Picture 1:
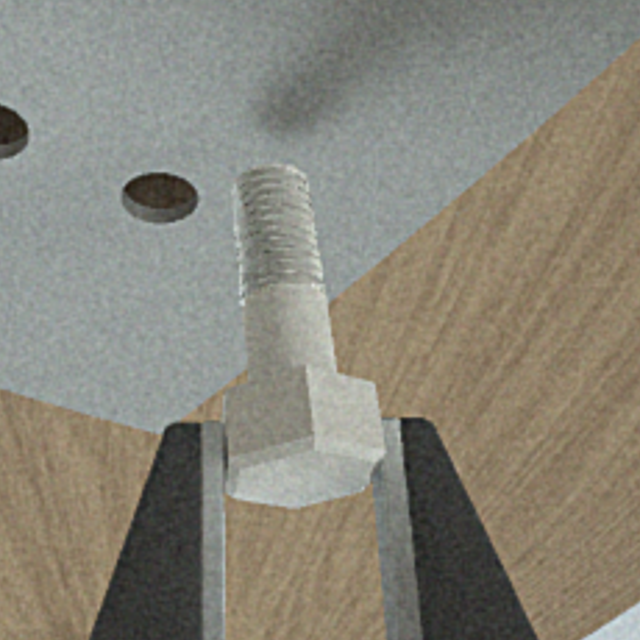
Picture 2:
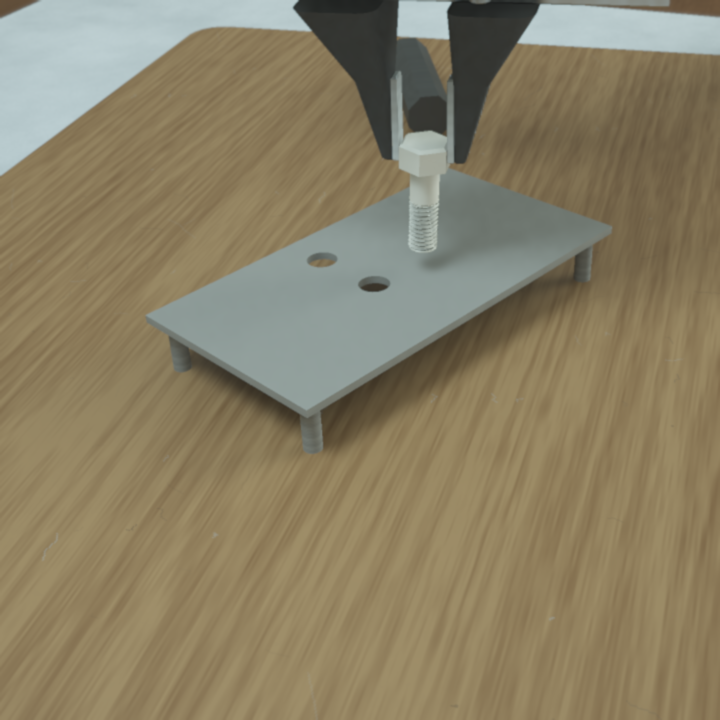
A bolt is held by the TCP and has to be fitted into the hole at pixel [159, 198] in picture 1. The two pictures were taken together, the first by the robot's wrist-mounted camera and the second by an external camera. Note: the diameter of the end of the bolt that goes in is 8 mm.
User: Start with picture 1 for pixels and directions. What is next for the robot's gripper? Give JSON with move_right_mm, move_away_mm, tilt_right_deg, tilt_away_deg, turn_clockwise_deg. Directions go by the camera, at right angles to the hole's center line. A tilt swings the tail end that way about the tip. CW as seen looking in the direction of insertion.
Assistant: {"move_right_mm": -11.8, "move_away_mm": 10.0, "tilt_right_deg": -3, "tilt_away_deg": -1, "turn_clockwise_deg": 0}
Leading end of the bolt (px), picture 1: [270, 186]
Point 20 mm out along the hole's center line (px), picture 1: [153, 348]
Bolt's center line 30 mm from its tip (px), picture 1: [302, 464]
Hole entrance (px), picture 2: [374, 283]
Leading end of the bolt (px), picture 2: [422, 246]
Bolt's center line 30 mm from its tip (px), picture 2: [425, 146]
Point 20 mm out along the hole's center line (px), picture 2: [371, 218]
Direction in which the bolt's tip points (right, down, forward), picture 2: [0.01, 0.81, 0.58]
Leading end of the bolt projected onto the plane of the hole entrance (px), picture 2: [423, 269]
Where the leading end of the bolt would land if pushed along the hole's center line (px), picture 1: [266, 135]

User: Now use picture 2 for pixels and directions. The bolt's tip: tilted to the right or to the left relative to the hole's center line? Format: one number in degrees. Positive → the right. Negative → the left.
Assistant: -2

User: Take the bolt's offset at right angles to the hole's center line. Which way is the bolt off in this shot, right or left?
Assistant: It's off to the right.

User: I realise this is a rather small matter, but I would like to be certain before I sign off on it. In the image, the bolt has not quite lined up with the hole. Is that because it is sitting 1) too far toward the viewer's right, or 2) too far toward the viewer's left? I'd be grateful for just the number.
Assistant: 1
